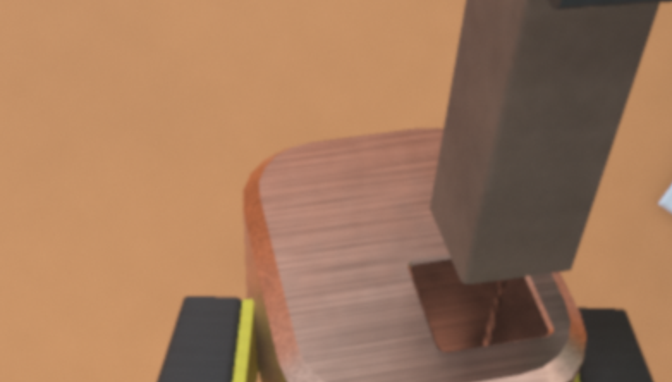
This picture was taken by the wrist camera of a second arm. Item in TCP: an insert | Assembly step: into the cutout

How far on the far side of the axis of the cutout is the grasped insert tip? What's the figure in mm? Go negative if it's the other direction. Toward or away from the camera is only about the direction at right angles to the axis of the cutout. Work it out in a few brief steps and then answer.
Tip at (498, 238), cutout at (478, 296)
Gap along the axis ≈ 5.7 mm
Pushed straight in, it lands at (487, 281)
Its miss has a component of 17.3 px farther from the camera
Scale that way ≈ 8.71 px/mm
Offset = 17.3 / 8.71 = 2.0 mm
So: +2.0

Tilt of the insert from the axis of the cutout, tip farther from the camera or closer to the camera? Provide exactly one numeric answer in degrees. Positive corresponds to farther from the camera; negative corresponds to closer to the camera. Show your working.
If it were straight, the insert would be seen about 43° from end-on
It's seen about 47° from end-on
Its back end leans 47 - 43 = 4° farther from the camera, so its tip points closer to the camera
So: -4

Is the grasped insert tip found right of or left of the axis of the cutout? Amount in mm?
0.5 mm right

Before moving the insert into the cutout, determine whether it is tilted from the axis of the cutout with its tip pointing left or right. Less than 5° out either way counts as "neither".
neither

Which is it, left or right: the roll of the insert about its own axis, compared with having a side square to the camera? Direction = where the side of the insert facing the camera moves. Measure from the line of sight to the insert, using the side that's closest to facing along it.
right

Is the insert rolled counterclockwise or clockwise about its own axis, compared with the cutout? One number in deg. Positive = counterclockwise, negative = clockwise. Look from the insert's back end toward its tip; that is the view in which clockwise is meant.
0
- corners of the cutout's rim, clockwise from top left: (409, 262), (513, 247), (552, 332), (440, 350)
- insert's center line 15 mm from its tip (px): (534, 92)
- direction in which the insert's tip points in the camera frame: [-0.02, 0.69, 0.72]
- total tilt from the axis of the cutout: 4°
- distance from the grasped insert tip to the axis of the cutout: 2.0 mm
